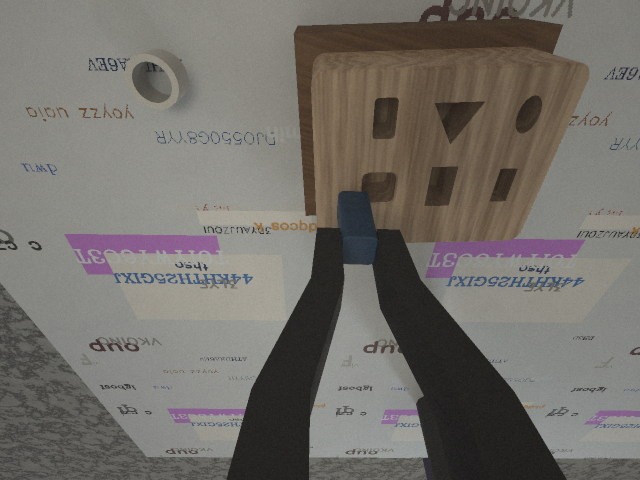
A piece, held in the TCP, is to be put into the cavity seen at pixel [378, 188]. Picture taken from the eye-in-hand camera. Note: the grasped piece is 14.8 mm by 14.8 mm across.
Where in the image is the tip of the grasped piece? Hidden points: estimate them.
(352, 203)
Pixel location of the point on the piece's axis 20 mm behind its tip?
(355, 227)
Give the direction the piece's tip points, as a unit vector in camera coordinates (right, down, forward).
[0.01, -0.62, 0.79]
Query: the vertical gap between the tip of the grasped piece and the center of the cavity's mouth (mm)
1 mm
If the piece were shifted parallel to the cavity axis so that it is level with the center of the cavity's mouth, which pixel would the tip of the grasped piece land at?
(352, 202)
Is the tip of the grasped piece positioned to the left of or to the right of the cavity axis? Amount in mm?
left, 14 mm
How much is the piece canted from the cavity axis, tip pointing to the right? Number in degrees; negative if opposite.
0.6
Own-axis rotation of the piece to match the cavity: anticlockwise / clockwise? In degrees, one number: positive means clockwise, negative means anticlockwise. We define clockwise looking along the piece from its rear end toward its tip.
-3.6
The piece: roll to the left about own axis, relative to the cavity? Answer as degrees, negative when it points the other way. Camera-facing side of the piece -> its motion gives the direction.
-3.6
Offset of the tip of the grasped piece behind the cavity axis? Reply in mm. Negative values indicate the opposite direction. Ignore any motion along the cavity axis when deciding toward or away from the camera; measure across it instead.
4
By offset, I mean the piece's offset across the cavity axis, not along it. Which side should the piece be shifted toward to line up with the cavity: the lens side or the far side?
the lens side
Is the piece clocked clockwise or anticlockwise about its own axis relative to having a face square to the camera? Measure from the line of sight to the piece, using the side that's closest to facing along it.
clockwise
